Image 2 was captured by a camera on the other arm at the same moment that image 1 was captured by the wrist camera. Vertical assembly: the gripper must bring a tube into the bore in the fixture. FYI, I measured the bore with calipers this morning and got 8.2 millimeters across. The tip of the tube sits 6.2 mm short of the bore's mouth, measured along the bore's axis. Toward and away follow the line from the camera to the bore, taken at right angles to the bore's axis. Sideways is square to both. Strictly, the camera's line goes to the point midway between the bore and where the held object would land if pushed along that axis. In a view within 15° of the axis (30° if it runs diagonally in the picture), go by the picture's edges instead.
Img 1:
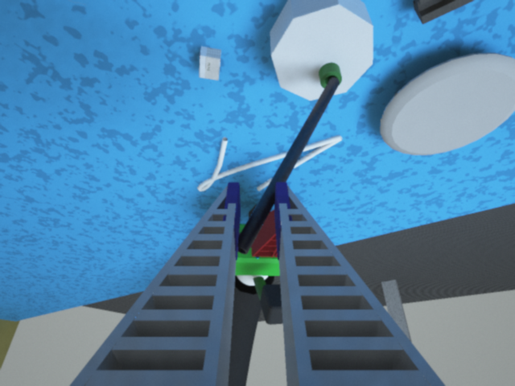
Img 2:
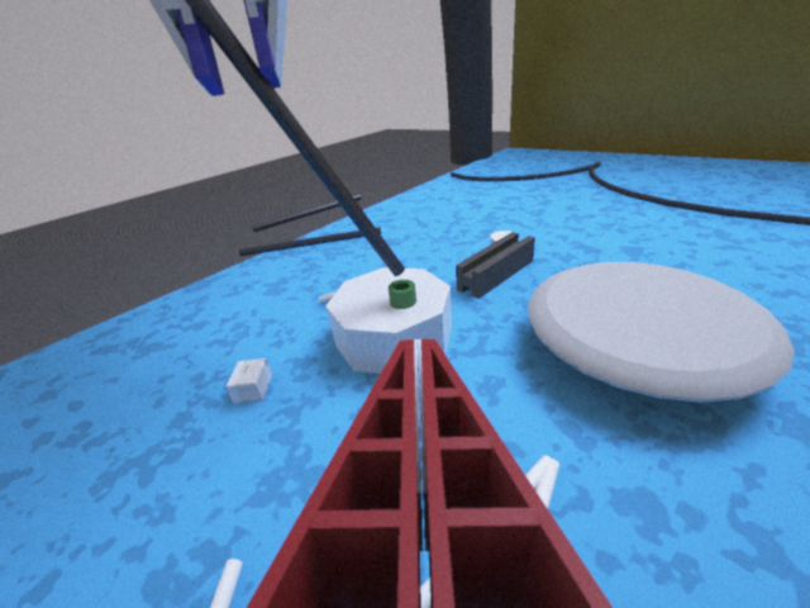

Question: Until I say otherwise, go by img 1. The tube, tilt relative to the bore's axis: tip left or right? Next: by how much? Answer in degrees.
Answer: right, 24°

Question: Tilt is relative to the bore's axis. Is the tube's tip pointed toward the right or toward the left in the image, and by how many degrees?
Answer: Toward the right, 24°

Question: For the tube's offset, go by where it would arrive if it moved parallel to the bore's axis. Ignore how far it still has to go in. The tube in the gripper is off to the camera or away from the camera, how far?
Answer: To the camera, 3.3 mm.

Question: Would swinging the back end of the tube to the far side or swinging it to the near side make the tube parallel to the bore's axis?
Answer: far side

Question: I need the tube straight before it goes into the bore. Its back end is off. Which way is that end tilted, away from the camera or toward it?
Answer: Toward the camera.

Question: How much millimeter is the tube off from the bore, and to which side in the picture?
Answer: 1.8 mm to the right
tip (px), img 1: (334, 82)
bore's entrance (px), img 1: (331, 81)
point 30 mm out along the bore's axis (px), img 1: (337, 111)
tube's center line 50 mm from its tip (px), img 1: (307, 130)
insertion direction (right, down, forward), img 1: [0.00, -0.84, 0.54]
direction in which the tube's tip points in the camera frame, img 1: [0.44, -0.74, 0.50]
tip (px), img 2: (399, 271)
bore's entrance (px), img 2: (401, 285)
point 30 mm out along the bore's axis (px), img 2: (394, 232)
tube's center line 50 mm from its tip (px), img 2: (341, 194)
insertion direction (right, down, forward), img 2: [0.10, 0.84, 0.54]
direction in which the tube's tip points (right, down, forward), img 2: [0.53, 0.67, 0.52]
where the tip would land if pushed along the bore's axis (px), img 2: (400, 282)
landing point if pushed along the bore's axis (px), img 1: (333, 76)

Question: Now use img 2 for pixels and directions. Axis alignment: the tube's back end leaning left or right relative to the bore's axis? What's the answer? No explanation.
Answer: left
